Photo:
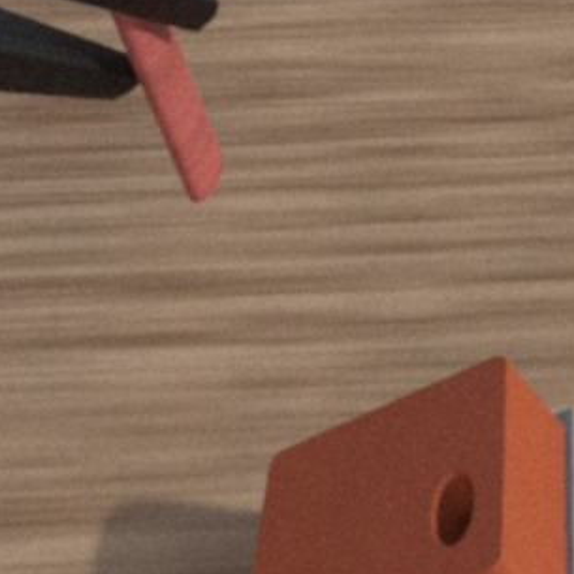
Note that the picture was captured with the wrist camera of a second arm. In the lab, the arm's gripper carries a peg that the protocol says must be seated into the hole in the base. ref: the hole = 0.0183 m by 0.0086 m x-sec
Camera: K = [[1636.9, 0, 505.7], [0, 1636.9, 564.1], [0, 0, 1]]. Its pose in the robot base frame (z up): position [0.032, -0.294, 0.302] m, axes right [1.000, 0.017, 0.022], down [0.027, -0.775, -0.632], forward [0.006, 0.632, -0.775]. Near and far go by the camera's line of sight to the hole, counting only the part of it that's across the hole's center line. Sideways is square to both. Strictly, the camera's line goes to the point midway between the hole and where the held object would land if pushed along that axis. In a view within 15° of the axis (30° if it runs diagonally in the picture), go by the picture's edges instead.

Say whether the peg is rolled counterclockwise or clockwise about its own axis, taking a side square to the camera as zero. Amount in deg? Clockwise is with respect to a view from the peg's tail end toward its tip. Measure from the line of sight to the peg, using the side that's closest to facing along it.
clockwise, 21°

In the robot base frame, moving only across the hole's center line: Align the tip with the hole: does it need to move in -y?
yes

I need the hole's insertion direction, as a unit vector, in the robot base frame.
[0.54, 0.00, -0.84]

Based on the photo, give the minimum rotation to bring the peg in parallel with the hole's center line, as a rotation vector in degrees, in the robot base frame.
[1, -20, 1]

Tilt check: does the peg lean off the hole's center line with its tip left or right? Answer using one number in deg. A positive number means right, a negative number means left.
-18

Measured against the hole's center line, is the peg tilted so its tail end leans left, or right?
right

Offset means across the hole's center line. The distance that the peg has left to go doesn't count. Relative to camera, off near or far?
Far

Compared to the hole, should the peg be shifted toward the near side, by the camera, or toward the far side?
Toward the near side, 15.2 mm.
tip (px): [205, 173]
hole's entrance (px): [452, 507]
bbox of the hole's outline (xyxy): [434, 472, 471, 544]
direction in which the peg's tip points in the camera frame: [0.20, 0.64, 0.75]
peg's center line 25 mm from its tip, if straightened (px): [105, 66]
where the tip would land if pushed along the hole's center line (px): [453, 443]
